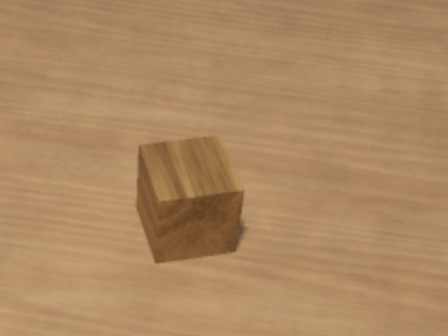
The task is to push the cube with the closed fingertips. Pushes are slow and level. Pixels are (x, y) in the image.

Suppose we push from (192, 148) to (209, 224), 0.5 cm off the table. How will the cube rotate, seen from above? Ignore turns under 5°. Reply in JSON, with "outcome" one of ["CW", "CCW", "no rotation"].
{"outcome": "CW"}

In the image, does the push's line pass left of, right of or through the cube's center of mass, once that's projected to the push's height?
Right of it

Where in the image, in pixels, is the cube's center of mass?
(187, 199)
